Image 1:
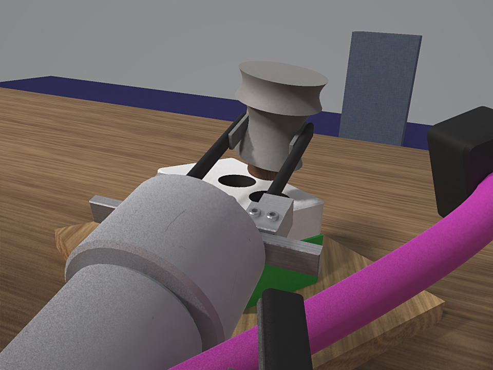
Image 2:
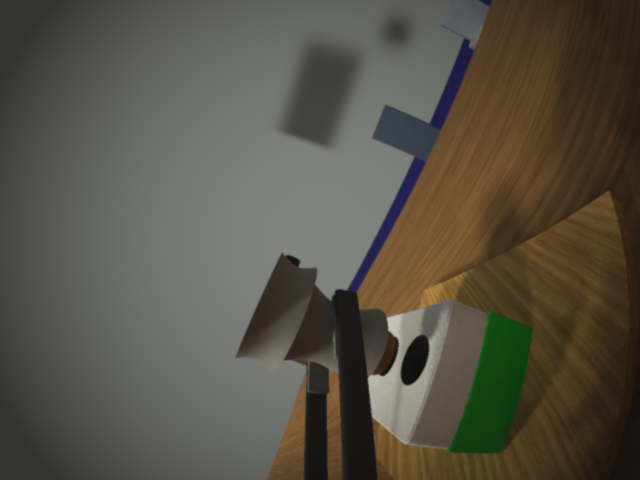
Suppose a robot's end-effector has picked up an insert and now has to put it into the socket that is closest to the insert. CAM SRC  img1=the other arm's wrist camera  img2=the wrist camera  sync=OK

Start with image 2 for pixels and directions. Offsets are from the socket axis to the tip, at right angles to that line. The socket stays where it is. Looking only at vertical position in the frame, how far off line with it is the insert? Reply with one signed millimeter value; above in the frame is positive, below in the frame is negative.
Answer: -2 mm

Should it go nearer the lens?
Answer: Yes

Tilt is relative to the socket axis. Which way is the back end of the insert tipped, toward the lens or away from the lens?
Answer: Toward the lens

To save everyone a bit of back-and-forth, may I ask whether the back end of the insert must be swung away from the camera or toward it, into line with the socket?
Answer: Away

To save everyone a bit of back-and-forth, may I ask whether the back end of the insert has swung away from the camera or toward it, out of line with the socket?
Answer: Toward
